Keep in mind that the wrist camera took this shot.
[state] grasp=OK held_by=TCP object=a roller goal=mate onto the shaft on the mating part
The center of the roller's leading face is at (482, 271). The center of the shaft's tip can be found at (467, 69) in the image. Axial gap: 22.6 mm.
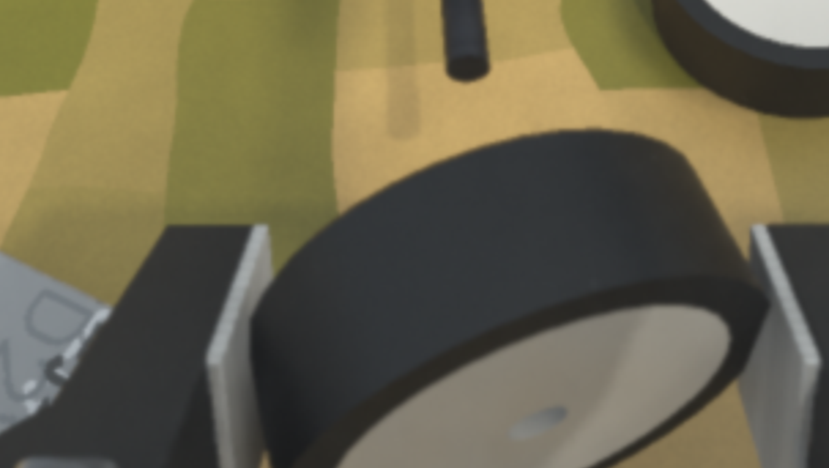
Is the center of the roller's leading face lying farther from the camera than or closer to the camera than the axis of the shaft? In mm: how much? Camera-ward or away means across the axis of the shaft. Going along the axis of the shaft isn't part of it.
1.1 mm farther
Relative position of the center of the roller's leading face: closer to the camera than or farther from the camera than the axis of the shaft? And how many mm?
1.1 mm farther
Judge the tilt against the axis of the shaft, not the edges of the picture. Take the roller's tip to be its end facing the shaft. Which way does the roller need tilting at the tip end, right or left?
Right
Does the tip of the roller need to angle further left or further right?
Further right
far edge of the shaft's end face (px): (469, 82)
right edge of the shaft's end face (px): (490, 67)
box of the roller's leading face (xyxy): [245, 122, 695, 393]
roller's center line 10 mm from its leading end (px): (520, 374)
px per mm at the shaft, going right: 9.2
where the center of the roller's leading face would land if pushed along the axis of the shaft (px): (465, 75)
